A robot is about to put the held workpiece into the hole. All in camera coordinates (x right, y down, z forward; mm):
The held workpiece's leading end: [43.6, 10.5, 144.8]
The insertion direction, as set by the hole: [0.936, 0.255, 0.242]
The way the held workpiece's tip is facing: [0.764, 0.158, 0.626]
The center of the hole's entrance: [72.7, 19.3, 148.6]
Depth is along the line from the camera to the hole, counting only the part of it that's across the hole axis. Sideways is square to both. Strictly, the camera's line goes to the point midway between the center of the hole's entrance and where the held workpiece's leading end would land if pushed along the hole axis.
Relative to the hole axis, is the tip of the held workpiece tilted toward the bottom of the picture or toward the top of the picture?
Up

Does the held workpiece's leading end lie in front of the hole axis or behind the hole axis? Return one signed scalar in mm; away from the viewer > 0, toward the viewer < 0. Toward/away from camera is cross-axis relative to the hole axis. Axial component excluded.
+4

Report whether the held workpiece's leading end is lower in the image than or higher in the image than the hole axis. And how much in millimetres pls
Higher, 1 mm

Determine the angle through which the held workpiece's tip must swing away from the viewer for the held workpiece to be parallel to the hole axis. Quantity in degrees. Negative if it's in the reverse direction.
-25
